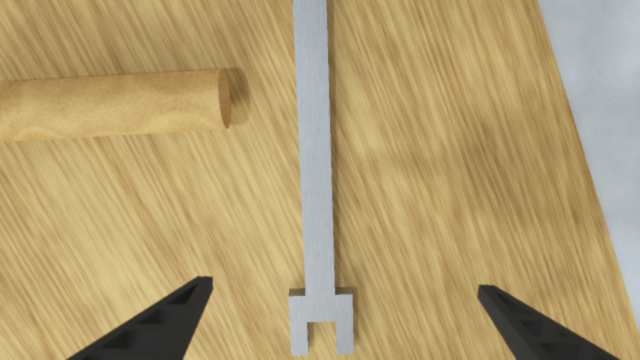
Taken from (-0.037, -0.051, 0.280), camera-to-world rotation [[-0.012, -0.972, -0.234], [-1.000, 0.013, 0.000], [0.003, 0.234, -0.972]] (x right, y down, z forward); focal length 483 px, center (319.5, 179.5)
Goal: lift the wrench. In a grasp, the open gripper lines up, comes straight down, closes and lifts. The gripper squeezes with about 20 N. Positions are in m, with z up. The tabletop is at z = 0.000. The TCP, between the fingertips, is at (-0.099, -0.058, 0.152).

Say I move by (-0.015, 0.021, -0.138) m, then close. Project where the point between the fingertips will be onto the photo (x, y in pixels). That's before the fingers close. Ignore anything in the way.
(295, 203)

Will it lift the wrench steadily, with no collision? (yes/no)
no
